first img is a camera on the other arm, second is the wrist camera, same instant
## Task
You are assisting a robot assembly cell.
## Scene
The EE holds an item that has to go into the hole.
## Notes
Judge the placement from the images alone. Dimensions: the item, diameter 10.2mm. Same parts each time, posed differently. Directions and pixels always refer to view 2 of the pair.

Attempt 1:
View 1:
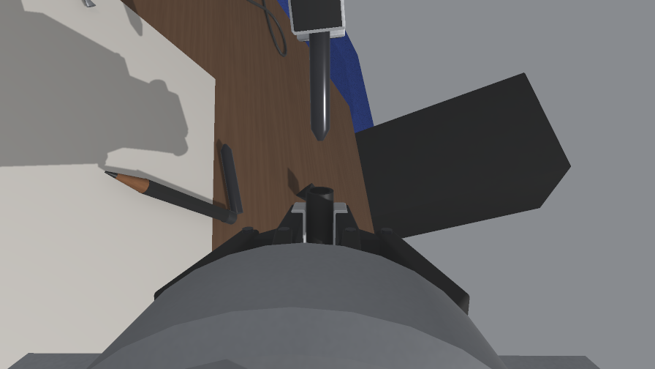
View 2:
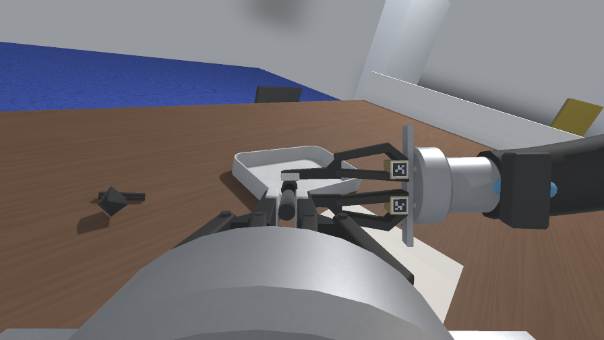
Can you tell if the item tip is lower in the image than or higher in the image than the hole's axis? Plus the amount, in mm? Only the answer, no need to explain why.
0 mm
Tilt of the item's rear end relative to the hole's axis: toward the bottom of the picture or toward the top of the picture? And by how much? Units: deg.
Down, 0.6°

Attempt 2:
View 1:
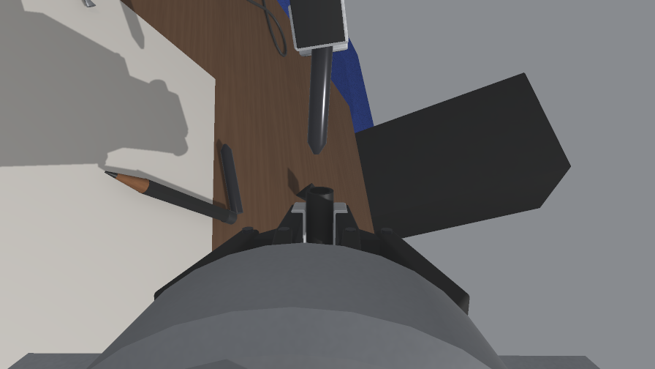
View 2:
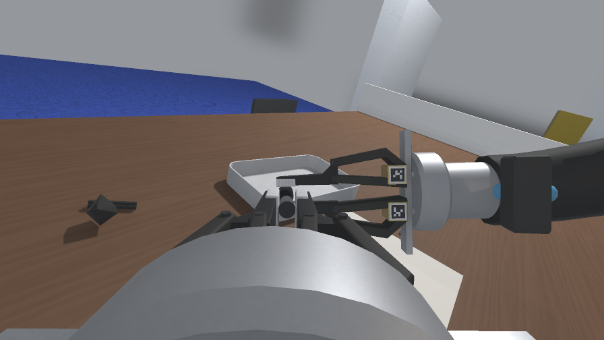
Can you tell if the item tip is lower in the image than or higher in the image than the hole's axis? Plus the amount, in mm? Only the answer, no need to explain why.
Lower, 2 mm
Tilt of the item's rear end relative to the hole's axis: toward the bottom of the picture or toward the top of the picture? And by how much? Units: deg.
Up, 3.4°

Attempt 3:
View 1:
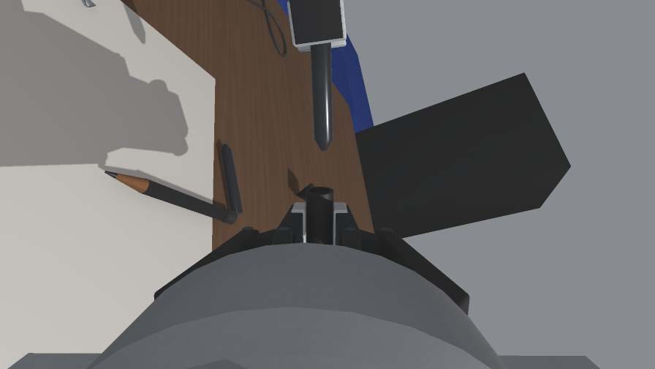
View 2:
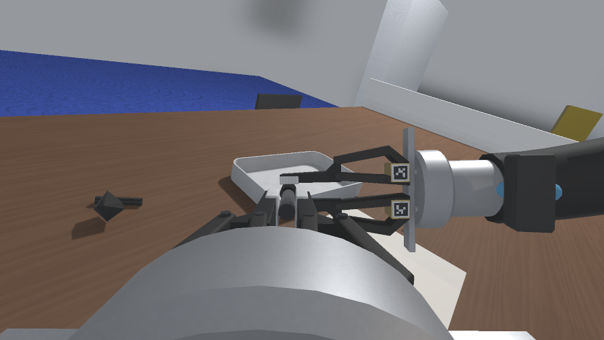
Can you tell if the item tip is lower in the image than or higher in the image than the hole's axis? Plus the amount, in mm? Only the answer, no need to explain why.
Higher, 2 mm
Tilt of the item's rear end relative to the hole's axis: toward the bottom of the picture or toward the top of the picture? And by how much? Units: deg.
Down, 2.1°

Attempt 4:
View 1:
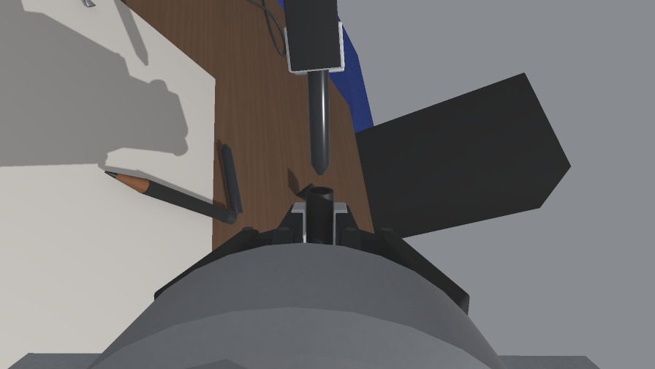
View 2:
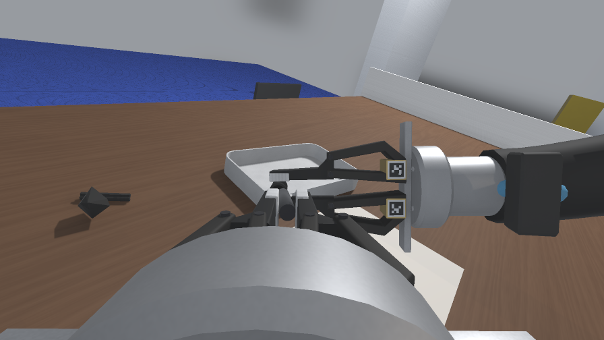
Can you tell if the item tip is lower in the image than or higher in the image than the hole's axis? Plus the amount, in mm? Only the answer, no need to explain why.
0 mm
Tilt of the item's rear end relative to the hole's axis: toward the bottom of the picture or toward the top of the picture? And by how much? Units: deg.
Down, 1.2°

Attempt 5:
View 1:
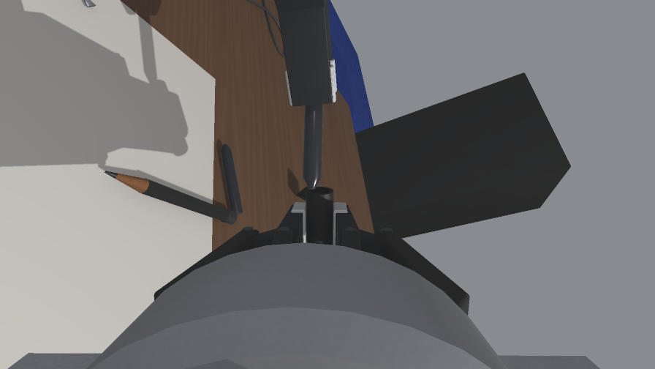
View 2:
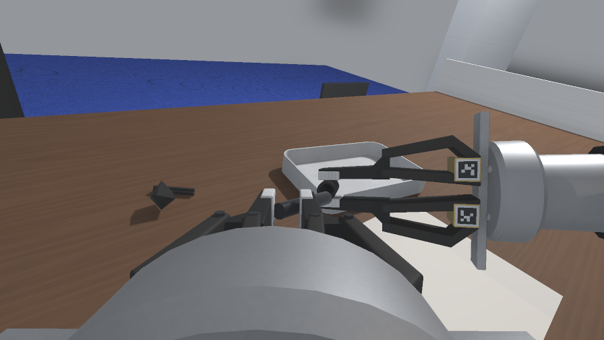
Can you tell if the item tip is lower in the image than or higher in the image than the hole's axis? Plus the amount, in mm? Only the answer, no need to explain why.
Lower, 4 mm
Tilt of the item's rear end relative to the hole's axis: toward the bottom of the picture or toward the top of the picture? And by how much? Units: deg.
Up, 0.2°
